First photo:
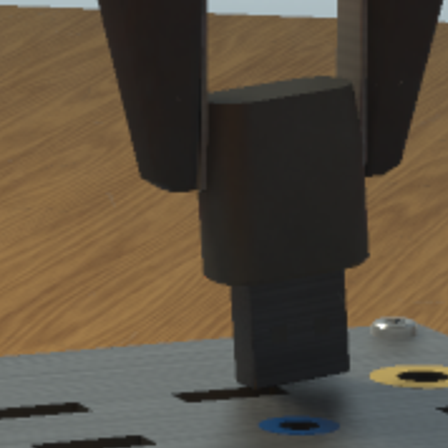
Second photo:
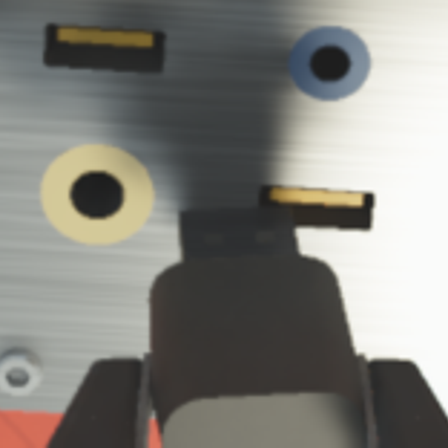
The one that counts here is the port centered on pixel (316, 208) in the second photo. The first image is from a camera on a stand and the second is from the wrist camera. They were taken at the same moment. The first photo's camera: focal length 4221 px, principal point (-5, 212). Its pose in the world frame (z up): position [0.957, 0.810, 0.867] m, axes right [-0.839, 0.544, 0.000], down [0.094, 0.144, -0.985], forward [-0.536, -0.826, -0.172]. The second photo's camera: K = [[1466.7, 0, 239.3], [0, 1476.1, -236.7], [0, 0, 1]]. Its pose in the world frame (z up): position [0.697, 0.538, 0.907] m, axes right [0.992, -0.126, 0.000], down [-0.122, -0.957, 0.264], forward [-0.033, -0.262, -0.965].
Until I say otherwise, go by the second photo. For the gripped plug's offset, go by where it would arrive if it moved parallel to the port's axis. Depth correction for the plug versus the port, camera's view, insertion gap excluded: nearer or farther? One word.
nearer
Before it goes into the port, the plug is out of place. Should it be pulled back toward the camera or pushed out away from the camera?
Pulled back
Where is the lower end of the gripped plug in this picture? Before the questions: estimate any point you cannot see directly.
(235, 225)
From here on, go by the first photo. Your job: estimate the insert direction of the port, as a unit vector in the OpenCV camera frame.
[0.00, 0.99, 0.17]
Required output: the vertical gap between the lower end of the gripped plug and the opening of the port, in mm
0.6 mm
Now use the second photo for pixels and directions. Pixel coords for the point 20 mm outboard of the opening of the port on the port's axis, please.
(327, 329)
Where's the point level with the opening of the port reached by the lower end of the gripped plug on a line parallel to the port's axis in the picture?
(235, 222)
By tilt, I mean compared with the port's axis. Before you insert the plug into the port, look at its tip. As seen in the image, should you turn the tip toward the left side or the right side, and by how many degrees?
The right side, 5 degrees
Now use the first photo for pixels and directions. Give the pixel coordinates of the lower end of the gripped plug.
(293, 377)
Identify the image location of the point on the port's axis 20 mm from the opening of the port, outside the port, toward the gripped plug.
(232, 209)
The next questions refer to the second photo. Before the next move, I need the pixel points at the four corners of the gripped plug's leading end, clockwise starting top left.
(178, 209), (291, 204), (291, 241), (178, 247)
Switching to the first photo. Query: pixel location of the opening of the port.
(231, 393)
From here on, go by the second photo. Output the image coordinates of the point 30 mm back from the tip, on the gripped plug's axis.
(261, 425)
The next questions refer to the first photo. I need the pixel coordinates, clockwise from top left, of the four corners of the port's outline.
(169, 393), (273, 384), (293, 393), (187, 403)
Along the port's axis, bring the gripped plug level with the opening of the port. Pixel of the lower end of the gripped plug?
(293, 383)
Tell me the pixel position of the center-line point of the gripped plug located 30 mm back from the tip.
(276, 105)
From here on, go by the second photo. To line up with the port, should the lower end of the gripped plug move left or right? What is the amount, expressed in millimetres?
right, 8.7 mm
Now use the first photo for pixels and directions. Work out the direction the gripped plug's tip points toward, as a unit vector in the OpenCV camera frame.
[0.07, 0.98, 0.20]
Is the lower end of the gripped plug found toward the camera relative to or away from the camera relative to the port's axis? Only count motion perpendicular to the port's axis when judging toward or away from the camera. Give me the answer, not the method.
away
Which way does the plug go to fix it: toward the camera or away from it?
Toward the camera, 5.7 mm.
